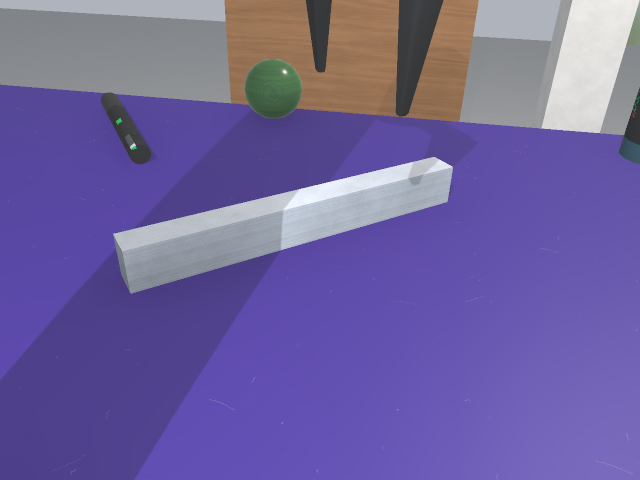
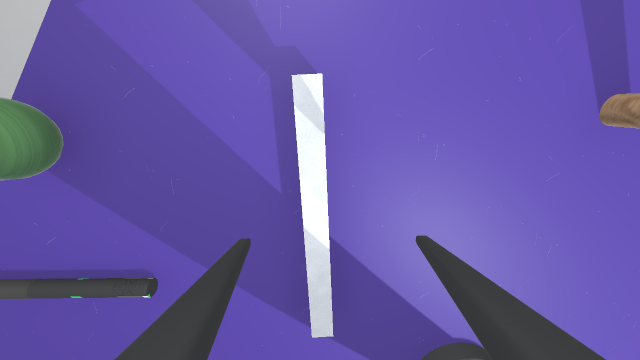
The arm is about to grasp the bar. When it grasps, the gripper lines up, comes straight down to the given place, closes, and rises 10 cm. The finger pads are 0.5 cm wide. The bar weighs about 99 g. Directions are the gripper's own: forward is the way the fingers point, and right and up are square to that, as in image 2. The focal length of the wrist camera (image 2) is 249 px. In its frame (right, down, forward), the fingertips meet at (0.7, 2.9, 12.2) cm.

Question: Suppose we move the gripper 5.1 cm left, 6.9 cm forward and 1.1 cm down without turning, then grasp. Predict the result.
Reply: A finger hits the bar on the way in.

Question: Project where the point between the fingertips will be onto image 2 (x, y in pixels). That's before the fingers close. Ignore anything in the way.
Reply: (259, 204)
